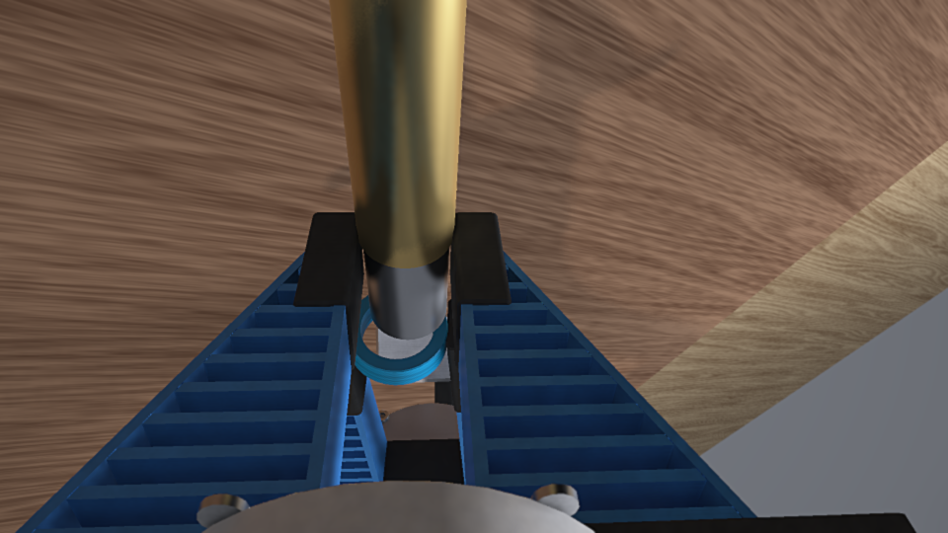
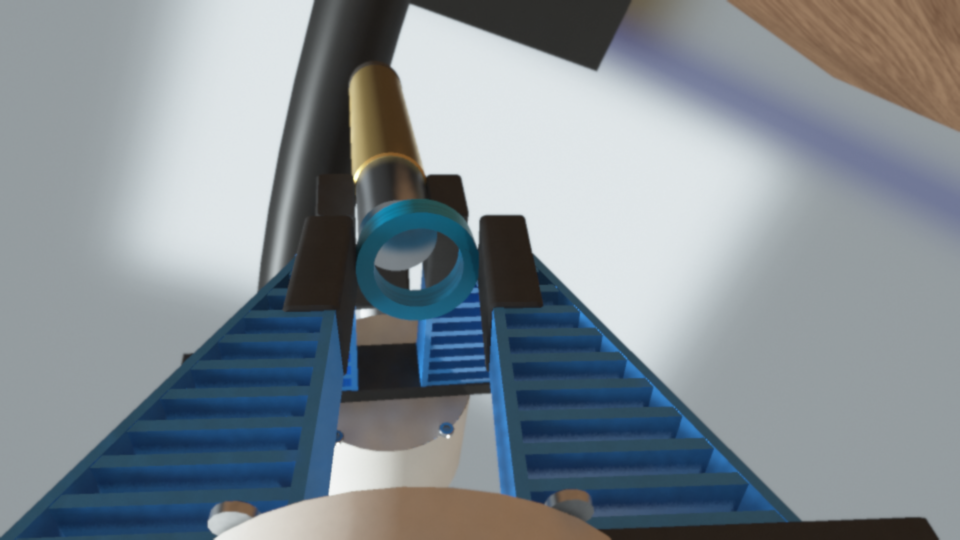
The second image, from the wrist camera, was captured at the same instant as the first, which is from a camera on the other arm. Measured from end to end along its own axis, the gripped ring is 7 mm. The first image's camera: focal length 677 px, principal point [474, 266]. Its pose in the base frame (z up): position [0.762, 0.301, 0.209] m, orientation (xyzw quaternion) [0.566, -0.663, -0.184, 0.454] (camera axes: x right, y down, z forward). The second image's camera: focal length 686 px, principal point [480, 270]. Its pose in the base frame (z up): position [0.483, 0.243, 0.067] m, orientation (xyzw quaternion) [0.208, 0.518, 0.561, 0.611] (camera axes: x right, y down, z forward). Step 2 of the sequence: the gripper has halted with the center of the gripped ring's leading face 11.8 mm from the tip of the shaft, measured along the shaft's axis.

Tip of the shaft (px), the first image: [408, 307]
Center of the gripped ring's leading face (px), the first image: [397, 326]
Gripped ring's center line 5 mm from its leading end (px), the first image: [397, 337]
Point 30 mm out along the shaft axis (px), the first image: [410, 369]
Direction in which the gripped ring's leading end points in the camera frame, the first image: [0.06, -0.61, -0.79]
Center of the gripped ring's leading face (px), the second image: [416, 252]
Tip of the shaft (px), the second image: [397, 236]
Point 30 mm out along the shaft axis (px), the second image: [408, 307]
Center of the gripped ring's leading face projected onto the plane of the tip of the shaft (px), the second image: [411, 228]
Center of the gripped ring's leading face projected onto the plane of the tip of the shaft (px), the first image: [395, 300]

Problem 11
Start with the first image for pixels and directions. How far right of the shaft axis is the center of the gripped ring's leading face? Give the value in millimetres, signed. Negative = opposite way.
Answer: -2.9

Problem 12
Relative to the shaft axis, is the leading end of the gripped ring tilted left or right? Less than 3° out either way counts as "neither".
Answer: neither

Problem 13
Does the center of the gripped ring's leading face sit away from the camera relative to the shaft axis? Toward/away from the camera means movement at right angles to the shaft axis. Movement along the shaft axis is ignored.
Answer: Yes

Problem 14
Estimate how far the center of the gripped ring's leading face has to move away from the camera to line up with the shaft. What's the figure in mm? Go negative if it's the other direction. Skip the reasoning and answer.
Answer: -2.1

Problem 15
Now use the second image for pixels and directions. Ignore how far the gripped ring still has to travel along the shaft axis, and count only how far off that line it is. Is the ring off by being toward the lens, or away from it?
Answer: Toward the lens, 1.5 mm.

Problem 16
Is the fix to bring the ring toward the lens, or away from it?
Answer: Away from the lens, 1.5 mm.
